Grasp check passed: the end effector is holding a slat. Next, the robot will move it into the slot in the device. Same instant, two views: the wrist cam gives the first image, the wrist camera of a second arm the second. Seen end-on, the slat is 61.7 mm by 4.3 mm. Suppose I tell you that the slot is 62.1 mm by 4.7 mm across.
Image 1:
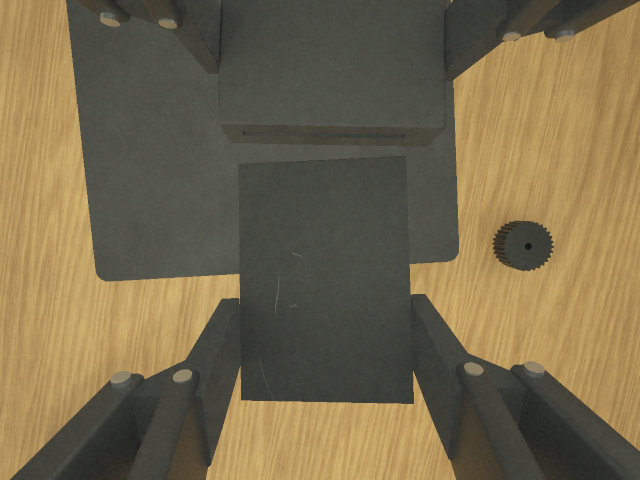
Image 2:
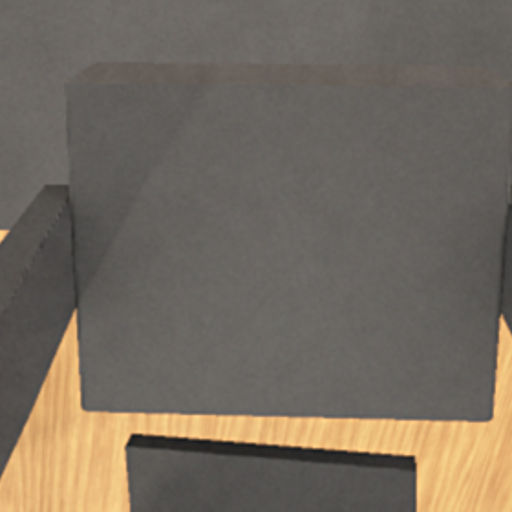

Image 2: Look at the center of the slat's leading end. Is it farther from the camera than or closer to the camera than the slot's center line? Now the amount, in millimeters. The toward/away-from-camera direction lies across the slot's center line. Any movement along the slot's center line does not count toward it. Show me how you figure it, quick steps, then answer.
Image 2: leading end at (267, 450), slot at (273, 385)
Image 1: leading end at (320, 161), slot at (323, 135)
Let g be the gap along the axis, d the offset away from image 2's camera, and s the offset to the right in image 2
s ≈ -1.1 mm
In image 2 it looks 12.4 mm out along the axis: 0.82 g - 0.58 d = 12.4
In image 1 it looks 9.4 mm out along the axis: 0.94 g + 0.33 d + 0.02 s = 9.4
Solving: g = 11.7 mm, d = -4.8 mm
Final answer: Closer, 4.8 mm
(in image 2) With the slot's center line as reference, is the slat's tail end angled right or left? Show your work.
Leading end at (267, 450)
10 mm back along its center line: (269, 491)
If it were straight, that would be at (267, 491)
The difference has a component of 1.7 px right
At about 4.67 px/mm, that's 1.7 / 4.67 = 0.4 mm
Its tail end leans asin(0.4 / 10) = 2° that way, so its leading end points left
Final answer: Right
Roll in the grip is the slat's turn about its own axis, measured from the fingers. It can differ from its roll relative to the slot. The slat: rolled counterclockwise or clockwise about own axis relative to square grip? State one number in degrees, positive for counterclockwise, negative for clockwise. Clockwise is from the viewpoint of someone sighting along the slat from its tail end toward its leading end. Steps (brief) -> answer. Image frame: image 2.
Across its leading end, its midline runs from (127, 439) to (416, 462)
Square in the fingers, that would run from (122, 451) to (414, 449)
So it's rolled about 7° counterclockwise
Final answer: 7
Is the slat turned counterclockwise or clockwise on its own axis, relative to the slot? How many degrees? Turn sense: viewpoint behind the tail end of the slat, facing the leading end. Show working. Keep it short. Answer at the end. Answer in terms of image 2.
Across its leading end, its midline runs from (127, 439) to (416, 462)
Matched to the slot, that would run from (122, 451) to (414, 449)
So it's rolled about 7° counterclockwise
Final answer: Counterclockwise, 7°
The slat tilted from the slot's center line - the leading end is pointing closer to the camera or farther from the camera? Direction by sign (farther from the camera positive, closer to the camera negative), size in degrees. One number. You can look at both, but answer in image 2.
-1
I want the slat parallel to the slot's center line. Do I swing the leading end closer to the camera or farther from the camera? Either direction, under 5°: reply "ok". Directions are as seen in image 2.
ok
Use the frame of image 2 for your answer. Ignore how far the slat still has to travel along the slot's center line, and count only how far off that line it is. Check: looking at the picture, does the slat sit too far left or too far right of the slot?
Too far left
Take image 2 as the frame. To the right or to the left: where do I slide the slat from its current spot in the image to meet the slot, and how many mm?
To the right, 1.1 mm
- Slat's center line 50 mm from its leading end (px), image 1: (323, 296)
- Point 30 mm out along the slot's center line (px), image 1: (322, 212)
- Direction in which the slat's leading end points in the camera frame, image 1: [-0.02, -1.00, 0.05]
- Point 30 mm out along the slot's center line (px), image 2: (272, 506)
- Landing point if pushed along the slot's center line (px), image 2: (267, 401)
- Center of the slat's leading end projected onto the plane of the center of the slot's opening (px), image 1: (321, 130)
